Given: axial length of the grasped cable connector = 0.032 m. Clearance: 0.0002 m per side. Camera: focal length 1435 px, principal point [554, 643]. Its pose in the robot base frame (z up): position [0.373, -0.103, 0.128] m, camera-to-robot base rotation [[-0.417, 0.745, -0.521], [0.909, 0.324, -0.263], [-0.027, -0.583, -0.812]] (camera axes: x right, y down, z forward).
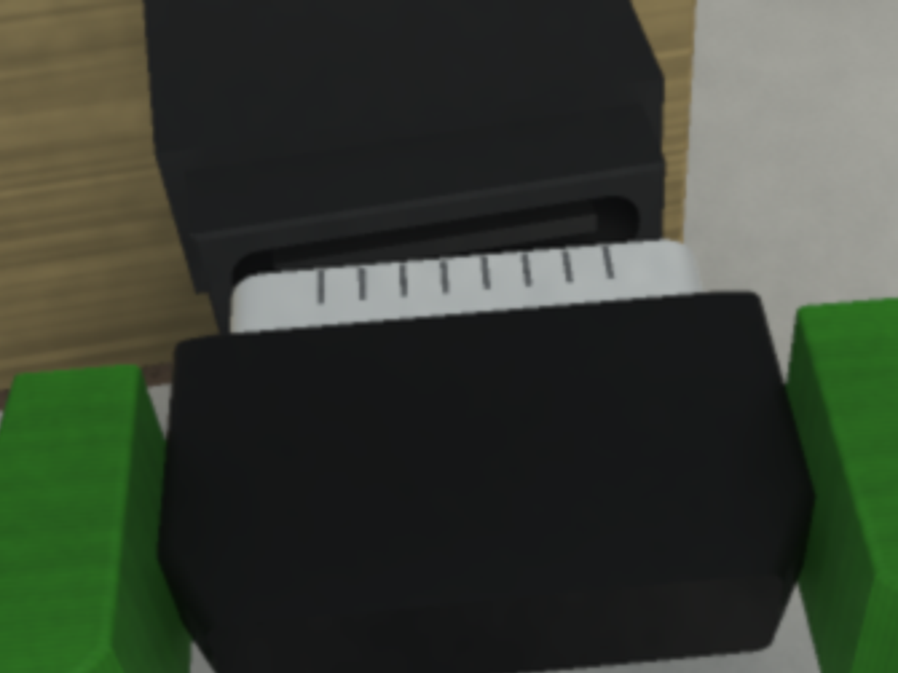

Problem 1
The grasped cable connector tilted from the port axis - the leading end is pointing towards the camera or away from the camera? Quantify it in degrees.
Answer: 1° away
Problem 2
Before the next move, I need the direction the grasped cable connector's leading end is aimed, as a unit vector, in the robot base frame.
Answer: [-0.86, -0.51, -0.01]
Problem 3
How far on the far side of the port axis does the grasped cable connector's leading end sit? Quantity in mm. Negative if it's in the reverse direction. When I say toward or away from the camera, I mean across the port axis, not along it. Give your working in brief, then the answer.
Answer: Leading end at [466, 287], port at [439, 253]
Gap along the axis ≈ 14.2 mm
Pushed straight in, it lands at [435, 170]
Its miss has a component of 81.1 px towards the camera
Scale that way ≈ 10.18 px/mm
Offset = 81.1 / 10.18 = 8.0 mm
Answer: -8.0
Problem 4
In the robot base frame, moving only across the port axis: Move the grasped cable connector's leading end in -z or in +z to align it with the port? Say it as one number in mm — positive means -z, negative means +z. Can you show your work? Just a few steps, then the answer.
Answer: Move right ≈ -1.4 mm, along [-0.59, 0.80, 0.11]
Move away from the camera ≈ 8.0 mm, along [-0.07, 0.09, -0.99]
z: -1.4 × 0.11 + 8.0 × -0.99 = -8.1 mm
Answer: 8.1
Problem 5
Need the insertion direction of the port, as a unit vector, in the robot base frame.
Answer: [-0.80, -0.60, 0.00]
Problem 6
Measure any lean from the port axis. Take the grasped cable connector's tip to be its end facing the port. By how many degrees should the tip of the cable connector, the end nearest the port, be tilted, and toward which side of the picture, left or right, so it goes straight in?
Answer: 6° to the left
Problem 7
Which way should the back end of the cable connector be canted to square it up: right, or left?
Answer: It should be canted right.
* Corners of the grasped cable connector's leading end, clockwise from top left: [227, 275], [695, 235], [691, 298], [244, 337]
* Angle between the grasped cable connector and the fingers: 0°
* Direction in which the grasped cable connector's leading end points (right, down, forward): [-0.10, -0.80, 0.59]
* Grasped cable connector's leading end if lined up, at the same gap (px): [468, 369]
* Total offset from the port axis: 8.1 mm
